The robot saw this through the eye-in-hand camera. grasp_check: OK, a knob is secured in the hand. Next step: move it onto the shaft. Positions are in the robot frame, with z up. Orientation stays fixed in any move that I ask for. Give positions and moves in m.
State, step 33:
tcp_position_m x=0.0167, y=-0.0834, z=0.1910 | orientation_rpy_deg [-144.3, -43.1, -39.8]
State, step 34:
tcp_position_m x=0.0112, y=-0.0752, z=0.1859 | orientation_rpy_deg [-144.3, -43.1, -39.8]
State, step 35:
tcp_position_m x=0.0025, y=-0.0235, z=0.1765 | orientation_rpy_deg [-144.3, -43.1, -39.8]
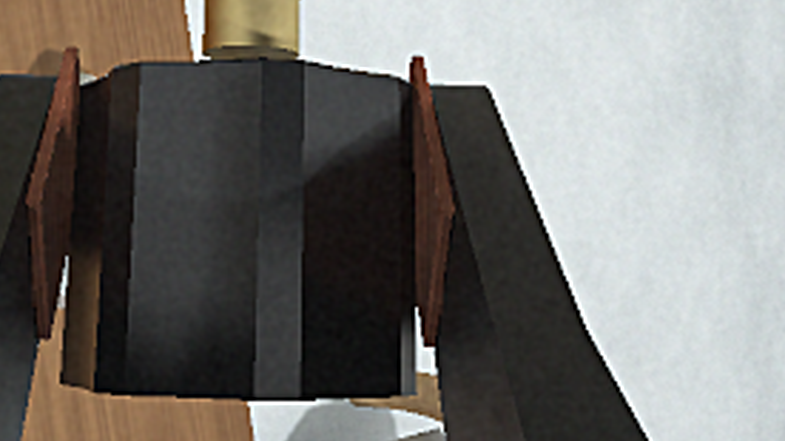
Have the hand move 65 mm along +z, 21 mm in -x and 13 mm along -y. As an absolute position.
x=-0.0185, y=-0.0365, z=0.2415
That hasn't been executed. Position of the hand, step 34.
x=0.0112, y=-0.0752, z=0.1859
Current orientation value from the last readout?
[-144.3, -43.1, -39.8]
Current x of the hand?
0.0025 m
